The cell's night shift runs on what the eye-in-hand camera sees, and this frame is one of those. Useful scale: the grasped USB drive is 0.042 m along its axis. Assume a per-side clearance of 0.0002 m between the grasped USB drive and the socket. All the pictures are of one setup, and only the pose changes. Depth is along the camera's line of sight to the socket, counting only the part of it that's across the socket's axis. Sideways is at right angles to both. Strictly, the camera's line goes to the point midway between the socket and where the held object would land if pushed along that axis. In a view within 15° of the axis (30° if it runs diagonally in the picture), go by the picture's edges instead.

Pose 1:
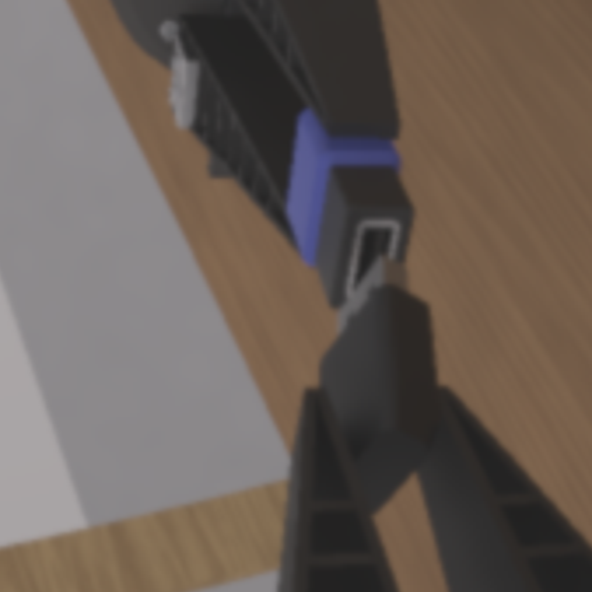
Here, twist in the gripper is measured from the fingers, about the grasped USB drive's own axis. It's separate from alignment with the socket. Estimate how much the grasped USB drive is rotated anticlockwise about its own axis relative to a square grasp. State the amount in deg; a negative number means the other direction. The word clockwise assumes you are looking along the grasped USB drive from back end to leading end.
-24

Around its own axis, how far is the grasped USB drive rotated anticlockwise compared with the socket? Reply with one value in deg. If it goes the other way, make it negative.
-24
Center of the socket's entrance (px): [372, 260]

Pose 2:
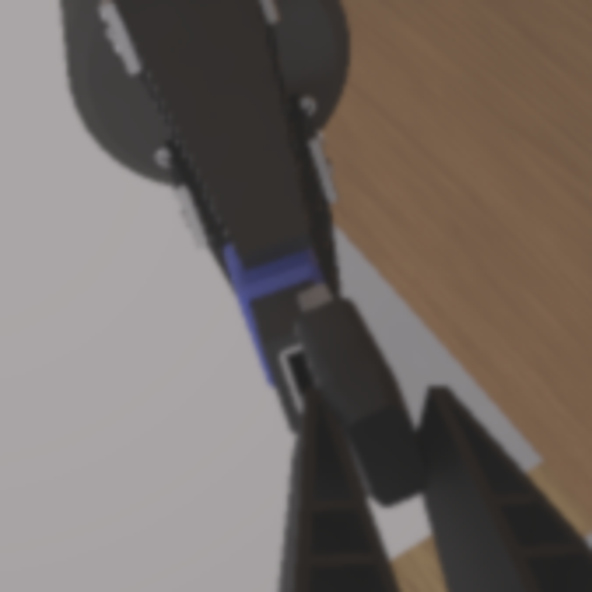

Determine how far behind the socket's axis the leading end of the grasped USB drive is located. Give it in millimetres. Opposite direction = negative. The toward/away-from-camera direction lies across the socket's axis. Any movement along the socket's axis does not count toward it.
-10

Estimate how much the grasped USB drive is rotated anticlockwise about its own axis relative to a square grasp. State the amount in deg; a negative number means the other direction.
27

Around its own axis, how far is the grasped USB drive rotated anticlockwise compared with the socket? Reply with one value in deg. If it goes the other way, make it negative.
3
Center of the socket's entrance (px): [310, 380]

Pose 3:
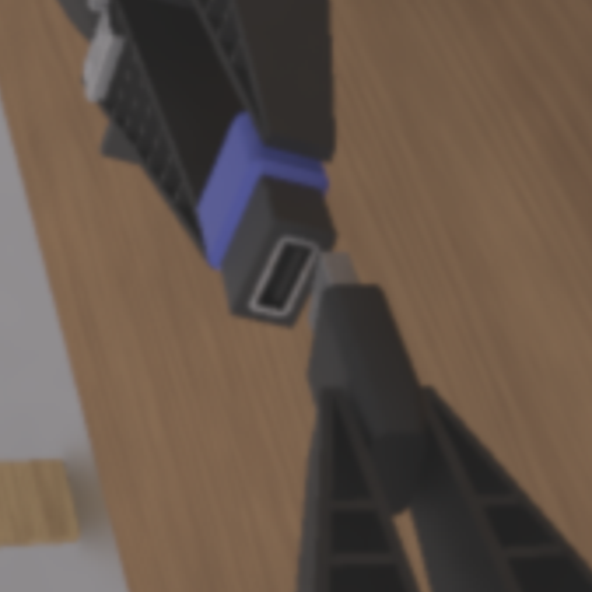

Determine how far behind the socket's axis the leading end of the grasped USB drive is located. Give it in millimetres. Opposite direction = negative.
-1

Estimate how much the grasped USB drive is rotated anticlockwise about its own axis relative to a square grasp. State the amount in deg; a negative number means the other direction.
0

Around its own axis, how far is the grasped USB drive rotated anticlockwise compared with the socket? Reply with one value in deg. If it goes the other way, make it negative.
15
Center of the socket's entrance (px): [284, 277]

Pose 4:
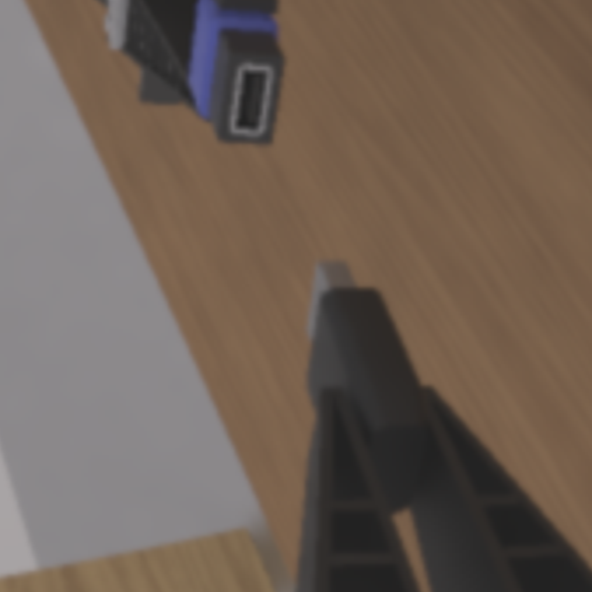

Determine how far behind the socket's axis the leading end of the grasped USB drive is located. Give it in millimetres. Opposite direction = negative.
2

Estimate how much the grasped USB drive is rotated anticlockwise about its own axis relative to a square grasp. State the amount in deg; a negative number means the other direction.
0

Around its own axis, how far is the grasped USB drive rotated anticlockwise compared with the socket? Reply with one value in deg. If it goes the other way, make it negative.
2
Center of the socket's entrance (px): [251, 100]

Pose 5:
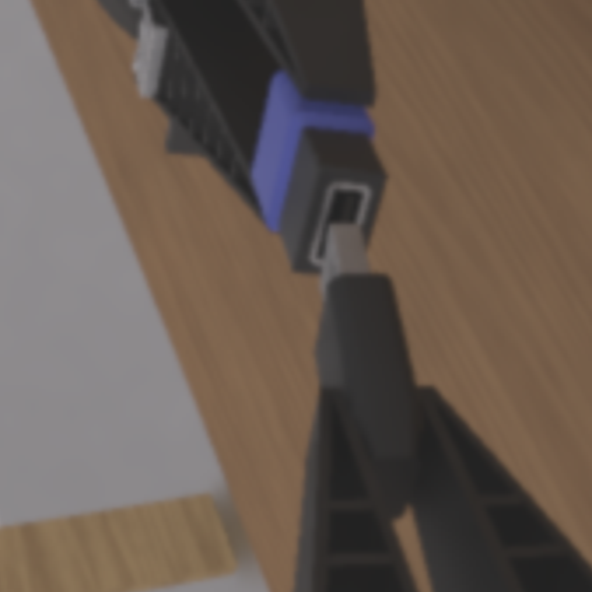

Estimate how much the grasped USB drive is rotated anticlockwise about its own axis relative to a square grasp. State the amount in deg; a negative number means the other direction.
3

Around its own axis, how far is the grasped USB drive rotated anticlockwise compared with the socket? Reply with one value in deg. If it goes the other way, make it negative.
9
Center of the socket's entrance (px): [339, 225]

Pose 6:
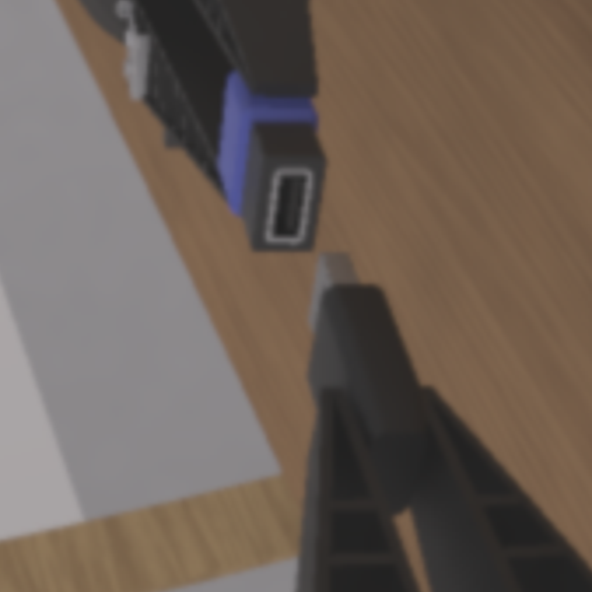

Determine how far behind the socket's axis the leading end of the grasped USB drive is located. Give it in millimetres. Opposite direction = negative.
-4

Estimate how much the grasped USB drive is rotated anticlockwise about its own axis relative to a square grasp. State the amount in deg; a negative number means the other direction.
0

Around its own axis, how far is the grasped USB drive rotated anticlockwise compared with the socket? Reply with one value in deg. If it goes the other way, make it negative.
0
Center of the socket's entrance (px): [289, 206]

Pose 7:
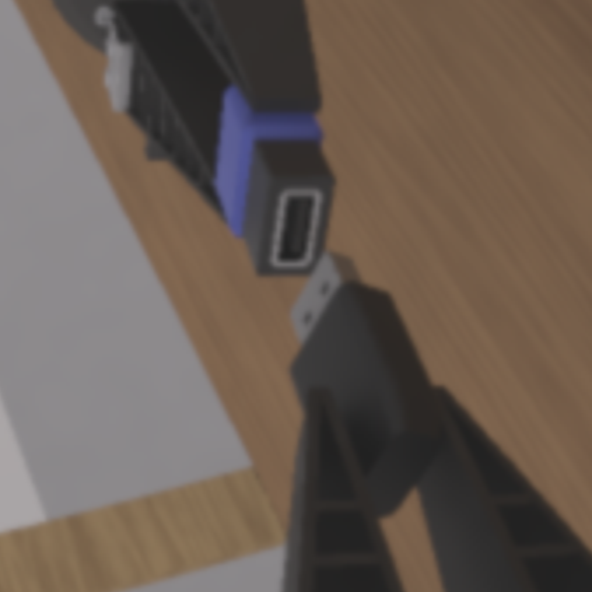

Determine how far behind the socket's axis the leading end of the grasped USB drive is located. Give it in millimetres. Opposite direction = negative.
-2

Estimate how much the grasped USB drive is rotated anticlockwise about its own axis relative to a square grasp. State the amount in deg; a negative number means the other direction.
-20

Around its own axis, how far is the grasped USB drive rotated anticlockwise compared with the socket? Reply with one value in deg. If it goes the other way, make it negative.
-20
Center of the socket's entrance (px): [296, 228]

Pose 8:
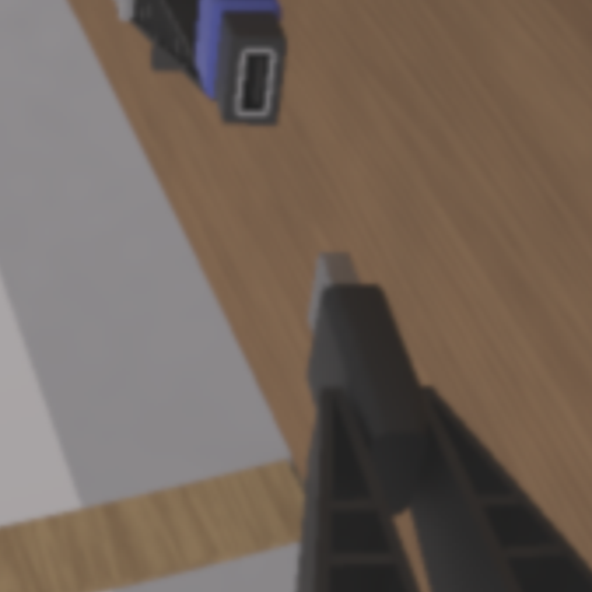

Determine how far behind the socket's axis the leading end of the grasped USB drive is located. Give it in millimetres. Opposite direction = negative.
0

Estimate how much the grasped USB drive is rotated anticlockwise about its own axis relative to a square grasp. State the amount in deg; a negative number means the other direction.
0

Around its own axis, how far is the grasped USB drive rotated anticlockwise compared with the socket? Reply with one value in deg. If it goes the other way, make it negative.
0
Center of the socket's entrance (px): [255, 82]
